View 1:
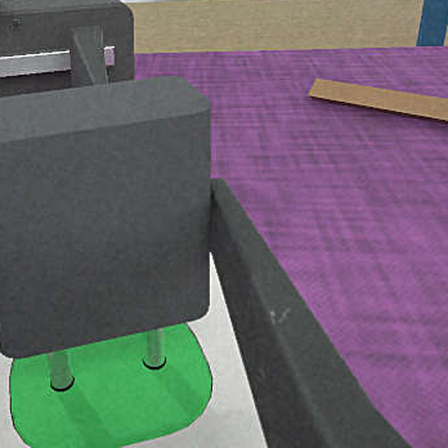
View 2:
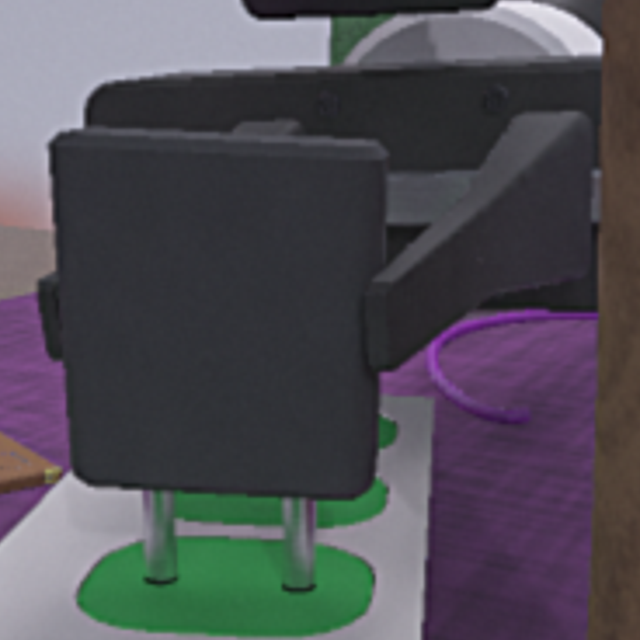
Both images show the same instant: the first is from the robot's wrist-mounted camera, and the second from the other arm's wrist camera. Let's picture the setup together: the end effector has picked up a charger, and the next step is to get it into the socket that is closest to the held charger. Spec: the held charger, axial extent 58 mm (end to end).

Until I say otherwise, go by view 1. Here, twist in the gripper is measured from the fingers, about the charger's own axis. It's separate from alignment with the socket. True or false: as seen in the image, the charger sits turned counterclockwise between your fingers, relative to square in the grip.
True
